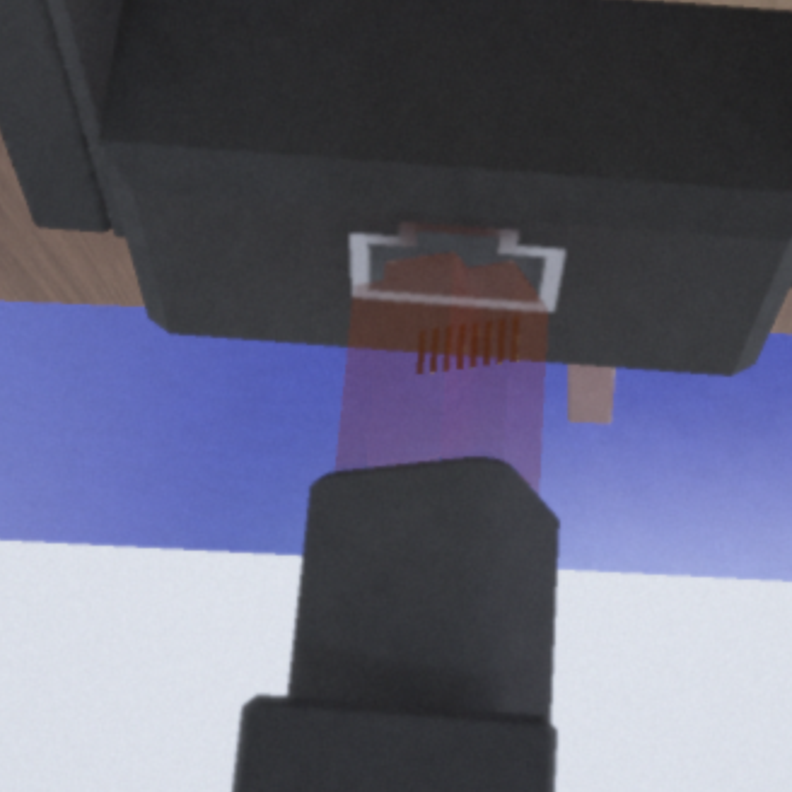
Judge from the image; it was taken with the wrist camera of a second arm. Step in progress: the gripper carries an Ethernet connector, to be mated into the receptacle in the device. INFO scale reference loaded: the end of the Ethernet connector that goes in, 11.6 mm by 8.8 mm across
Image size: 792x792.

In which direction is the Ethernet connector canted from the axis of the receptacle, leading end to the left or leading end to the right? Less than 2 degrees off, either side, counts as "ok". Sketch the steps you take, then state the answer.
Leading end at (451,294)
20 mm back along its center line: (430,570)
If it were straight, that would be at (430,575)
The difference has a component of 0.2 px to the right
At about 15.82 px/mm, that's 0.2 / 15.82 = 0.0 mm
Its rear end leans asin(0.0 / 20) = 0° that way
So: ok
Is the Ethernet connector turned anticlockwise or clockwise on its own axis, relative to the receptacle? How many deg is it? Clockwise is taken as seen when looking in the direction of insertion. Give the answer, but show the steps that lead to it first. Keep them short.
Across its leading end, its midline runs from (374,305) to (531,282)
Matched to the receptacle, that would run from (366,288) to (536,300)
So it's rolled about 24° anticlockwise
So: 24 degrees anticlockwise
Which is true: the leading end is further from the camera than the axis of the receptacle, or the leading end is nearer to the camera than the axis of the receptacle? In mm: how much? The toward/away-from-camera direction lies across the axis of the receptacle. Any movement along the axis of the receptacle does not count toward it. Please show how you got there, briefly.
Leading end at (451,294), receptacle at (455,273)
Gap along the axis ≈ 2.7 mm
Pushed straight in, it lands at (454,259)
Its miss has a component of 13.8 px nearer to the camera
Scale that way ≈ 6.68 px/mm
Offset = 13.8 / 6.68 = 2.1 mm
So: 2.1 mm nearer
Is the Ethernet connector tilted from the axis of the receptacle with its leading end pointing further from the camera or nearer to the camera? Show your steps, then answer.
If it were straight, the Ethernet connector would be seen about 63° from end-on
It's seen about 61° from end-on
Its rear end leans 63 - 61 = 2° nearer to the camera, so its leading end points further from the camera
So: further
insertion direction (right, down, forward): [0.07, -0.91, 0.41]
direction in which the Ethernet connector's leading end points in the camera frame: [0.06, -0.89, 0.46]
